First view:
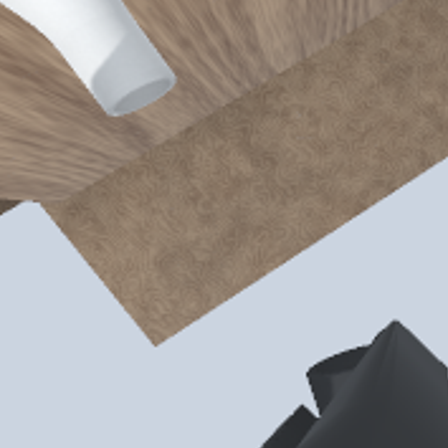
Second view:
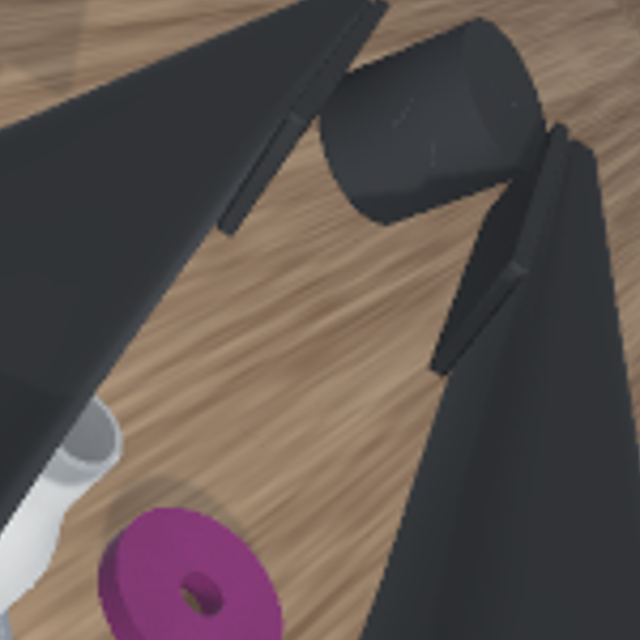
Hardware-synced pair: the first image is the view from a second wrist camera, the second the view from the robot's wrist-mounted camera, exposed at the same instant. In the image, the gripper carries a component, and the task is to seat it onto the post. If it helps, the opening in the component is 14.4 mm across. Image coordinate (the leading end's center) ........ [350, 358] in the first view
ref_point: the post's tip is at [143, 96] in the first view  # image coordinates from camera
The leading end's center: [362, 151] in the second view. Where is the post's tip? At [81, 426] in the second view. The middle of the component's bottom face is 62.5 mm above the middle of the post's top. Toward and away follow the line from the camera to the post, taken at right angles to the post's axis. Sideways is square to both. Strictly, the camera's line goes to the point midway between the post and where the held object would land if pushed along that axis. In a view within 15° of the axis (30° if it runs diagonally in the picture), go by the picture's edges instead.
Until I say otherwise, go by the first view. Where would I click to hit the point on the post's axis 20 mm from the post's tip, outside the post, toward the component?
[211, 188]

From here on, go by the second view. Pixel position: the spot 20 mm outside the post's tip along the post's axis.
[156, 355]

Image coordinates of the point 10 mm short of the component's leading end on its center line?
[434, 123]

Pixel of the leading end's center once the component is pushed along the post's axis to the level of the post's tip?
[91, 409]

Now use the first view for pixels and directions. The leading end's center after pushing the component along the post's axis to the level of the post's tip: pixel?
[155, 95]

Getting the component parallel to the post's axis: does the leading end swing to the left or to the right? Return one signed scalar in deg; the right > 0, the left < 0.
-17.9

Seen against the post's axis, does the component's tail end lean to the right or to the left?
left

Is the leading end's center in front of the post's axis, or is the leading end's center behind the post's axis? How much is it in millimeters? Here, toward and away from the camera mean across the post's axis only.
3 mm behind

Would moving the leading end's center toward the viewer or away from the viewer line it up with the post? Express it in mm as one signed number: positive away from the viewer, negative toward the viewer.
-3
